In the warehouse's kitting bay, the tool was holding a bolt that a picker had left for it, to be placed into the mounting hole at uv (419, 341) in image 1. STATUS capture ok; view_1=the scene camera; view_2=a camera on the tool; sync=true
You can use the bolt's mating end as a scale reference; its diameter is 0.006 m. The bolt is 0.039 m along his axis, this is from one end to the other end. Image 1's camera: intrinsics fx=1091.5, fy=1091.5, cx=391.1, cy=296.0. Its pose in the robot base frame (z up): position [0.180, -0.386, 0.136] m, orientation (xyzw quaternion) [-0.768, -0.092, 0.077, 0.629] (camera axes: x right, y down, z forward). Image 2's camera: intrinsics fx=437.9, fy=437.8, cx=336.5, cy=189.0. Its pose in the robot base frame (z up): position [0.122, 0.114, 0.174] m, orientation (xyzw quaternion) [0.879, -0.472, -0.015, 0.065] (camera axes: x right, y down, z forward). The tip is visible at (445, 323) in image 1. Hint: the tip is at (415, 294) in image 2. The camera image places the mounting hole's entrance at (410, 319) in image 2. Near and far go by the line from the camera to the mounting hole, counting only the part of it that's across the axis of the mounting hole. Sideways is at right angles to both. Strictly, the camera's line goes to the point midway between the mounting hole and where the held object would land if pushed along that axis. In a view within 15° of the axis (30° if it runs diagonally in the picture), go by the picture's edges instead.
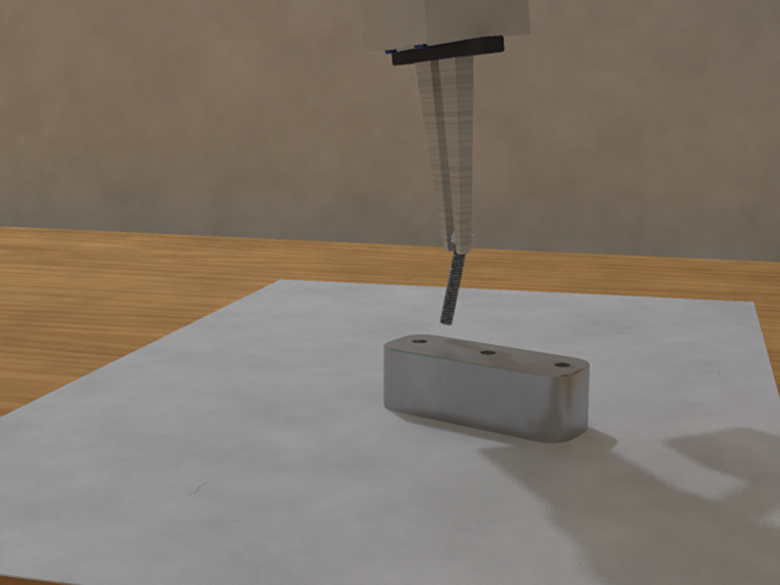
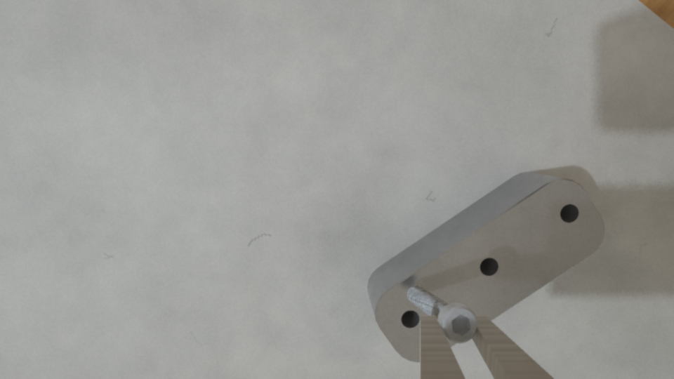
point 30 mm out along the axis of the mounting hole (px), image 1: (419, 271)
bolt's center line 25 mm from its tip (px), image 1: (457, 266)
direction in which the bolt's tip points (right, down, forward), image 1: [-0.18, 0.96, 0.21]
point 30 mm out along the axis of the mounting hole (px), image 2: (431, 363)
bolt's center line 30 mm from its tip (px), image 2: (447, 316)
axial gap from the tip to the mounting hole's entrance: 6.7 mm
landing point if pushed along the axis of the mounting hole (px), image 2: (411, 287)
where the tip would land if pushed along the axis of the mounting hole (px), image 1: (445, 339)
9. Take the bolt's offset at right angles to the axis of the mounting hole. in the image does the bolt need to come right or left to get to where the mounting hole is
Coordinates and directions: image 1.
left
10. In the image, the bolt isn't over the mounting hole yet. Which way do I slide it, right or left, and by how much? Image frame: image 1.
Left, 11.0 mm
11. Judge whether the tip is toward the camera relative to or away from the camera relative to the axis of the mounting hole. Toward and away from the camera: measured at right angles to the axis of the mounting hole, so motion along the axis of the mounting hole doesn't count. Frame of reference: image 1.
away
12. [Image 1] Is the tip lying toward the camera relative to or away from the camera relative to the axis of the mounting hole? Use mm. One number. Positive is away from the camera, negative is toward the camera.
4.4
